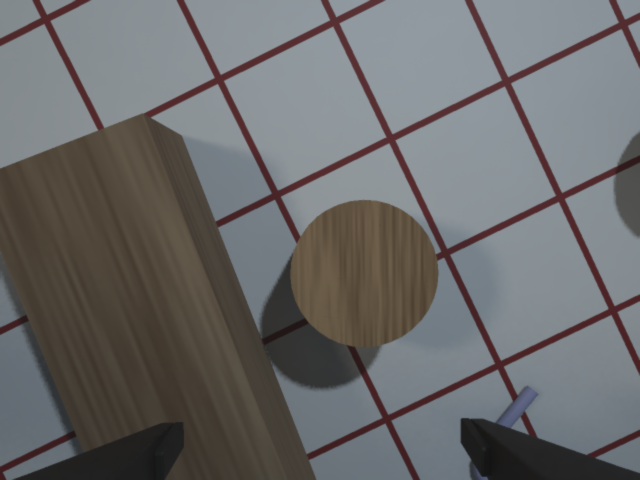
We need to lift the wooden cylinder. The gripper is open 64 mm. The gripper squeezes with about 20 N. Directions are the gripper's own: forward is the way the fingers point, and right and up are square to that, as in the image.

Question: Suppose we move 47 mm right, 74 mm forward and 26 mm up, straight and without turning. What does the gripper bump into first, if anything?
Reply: The wooden cylinder

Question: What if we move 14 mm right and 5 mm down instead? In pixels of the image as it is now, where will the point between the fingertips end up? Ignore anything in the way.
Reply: [382, 451]

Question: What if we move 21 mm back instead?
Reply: [322, 476]
